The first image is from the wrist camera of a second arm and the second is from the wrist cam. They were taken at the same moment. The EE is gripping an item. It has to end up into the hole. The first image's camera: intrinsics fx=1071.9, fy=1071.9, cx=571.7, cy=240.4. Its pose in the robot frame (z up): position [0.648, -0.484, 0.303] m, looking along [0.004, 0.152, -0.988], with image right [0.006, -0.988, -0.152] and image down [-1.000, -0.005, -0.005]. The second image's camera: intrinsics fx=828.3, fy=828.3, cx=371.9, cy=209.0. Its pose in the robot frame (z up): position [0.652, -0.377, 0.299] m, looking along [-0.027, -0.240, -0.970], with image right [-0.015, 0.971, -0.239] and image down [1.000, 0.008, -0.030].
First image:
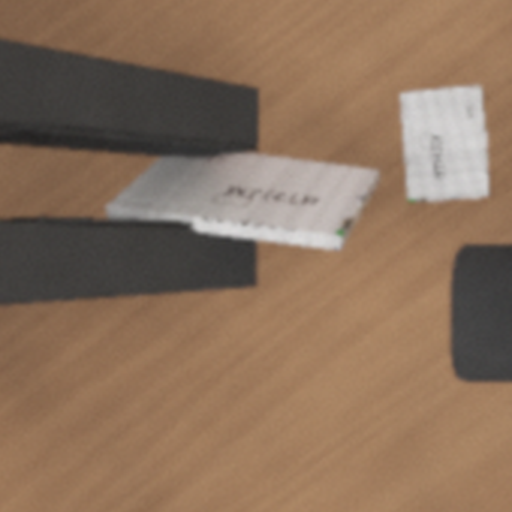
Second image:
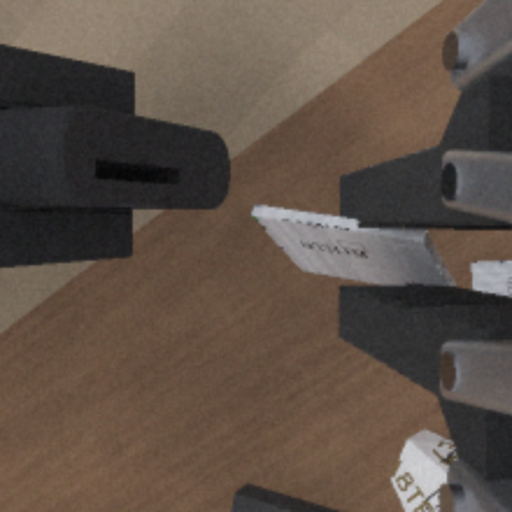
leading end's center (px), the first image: [361, 207]
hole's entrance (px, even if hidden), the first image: [476, 291]
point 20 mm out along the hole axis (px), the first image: [324, 290]
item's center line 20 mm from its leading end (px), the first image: [225, 189]
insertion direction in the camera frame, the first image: [1.00, 0.01, -0.06]
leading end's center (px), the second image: [279, 239]
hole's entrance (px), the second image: [141, 173]
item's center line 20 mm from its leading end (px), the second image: [377, 255]
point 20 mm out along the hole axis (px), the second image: [243, 172]
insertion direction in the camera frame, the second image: [-0.94, 0.00, 0.33]
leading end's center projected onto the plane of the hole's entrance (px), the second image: [189, 237]
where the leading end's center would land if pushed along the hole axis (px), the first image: [492, 208]
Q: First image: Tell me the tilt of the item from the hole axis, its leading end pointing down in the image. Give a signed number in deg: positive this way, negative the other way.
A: 7
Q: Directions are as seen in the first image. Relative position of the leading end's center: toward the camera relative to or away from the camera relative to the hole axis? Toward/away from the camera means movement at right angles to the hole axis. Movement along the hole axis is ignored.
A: away
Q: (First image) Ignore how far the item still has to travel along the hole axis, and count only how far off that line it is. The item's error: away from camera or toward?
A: Away from the camera.
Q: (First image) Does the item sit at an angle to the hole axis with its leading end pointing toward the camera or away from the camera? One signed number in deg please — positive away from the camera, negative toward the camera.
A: 4
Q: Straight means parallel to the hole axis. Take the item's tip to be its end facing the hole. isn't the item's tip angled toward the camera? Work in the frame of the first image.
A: no
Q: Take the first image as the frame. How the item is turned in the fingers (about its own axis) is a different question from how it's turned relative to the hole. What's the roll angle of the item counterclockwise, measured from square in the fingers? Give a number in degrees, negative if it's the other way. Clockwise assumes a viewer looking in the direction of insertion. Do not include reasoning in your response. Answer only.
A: -27
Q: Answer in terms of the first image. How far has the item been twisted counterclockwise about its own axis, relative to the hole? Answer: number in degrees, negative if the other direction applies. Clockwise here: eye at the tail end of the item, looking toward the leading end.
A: -26
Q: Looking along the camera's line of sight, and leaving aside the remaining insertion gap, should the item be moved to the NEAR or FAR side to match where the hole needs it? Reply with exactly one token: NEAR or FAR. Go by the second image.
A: NEAR
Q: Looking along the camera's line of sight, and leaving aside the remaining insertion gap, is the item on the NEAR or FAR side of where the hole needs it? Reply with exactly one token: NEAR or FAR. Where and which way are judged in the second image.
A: FAR
